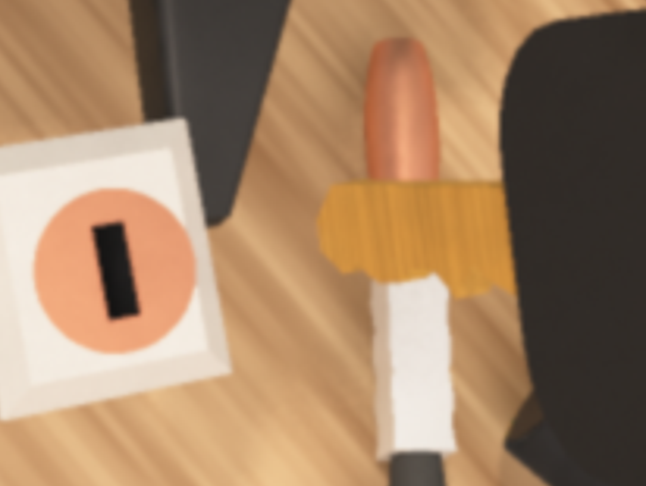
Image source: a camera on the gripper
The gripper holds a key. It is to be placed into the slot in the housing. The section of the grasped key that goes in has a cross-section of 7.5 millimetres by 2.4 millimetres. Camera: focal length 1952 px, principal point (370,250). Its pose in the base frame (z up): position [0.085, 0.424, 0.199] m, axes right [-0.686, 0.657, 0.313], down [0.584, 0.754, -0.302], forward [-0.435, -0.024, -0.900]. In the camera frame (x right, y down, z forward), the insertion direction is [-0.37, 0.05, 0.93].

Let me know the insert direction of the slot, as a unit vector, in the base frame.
[-0.12, -0.22, -0.97]

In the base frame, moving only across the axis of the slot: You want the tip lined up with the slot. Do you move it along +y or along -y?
-y

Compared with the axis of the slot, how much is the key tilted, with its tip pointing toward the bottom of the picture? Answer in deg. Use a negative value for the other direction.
-6

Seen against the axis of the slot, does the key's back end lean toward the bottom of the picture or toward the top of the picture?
down

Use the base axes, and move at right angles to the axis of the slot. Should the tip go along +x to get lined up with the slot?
yes

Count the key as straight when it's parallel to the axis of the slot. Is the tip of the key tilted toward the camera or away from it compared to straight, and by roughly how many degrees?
Toward the camera, 6°

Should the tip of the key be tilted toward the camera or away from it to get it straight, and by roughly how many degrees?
Away from the camera, 6°

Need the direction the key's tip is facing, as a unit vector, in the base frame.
[-0.08, -0.36, -0.93]

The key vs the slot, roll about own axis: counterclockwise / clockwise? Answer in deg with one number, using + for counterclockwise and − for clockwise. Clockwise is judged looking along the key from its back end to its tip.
0

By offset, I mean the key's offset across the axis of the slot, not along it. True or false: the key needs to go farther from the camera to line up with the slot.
False

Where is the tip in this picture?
(333,233)

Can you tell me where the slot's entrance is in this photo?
(115,270)

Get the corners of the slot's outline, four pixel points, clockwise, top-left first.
(90,226), (123,220), (141,315), (108,321)

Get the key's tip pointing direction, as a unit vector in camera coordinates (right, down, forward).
[-0.47, -0.04, 0.88]

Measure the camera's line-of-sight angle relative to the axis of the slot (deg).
14 deg

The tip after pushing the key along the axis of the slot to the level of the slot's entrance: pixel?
(237,250)

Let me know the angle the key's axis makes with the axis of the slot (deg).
8 deg
